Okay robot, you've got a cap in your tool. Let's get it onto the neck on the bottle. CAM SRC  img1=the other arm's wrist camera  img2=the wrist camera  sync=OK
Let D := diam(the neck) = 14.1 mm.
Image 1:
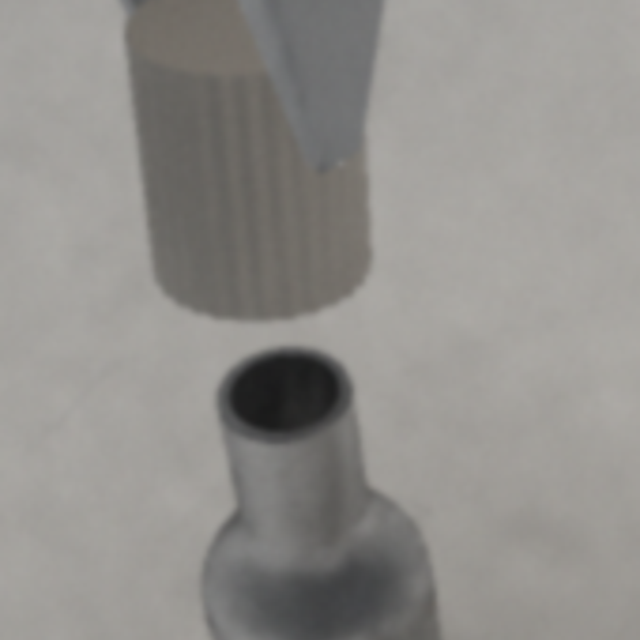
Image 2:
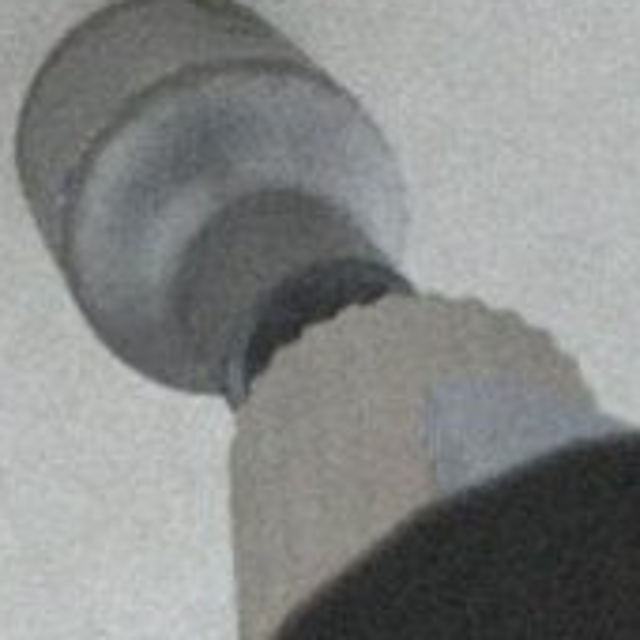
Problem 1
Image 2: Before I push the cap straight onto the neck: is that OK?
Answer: No. Tilt the cap's tail end 9.6° right and 7.0° toward the top of the picture, pivoting on its leading end. Then slide it straight on.

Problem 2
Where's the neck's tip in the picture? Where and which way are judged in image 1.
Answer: [284, 392]

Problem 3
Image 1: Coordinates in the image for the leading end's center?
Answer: [263, 265]

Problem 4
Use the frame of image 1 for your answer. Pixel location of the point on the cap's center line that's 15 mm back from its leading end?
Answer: [250, 121]

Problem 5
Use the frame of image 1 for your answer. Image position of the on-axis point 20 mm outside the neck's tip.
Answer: [258, 242]

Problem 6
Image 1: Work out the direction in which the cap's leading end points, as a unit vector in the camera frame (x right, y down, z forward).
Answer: [-0.01, 0.76, 0.65]

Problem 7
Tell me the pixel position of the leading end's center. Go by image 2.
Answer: [410, 455]

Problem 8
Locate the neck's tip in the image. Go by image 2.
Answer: [330, 362]

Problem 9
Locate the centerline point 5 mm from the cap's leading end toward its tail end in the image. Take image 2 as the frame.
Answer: [418, 497]

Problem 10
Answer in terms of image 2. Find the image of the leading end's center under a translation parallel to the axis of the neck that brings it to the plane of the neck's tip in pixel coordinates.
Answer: [334, 355]

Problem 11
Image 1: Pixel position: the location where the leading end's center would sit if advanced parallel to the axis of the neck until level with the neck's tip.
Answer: [286, 395]
